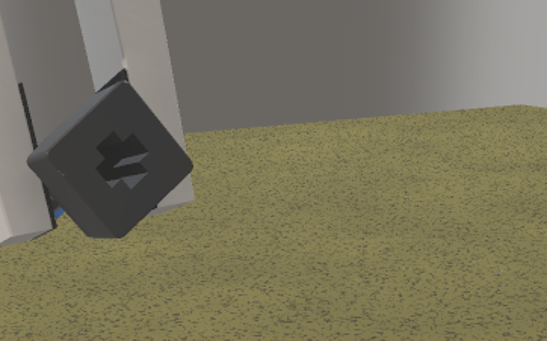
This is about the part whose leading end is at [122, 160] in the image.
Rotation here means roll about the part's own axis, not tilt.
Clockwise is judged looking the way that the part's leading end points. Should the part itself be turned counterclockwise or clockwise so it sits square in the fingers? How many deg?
counterclockwise, 31°

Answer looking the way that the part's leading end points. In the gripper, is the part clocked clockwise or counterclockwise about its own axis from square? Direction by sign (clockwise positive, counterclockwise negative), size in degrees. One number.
+31

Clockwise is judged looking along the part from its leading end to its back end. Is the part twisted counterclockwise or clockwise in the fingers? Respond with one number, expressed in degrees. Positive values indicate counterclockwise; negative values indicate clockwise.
+31
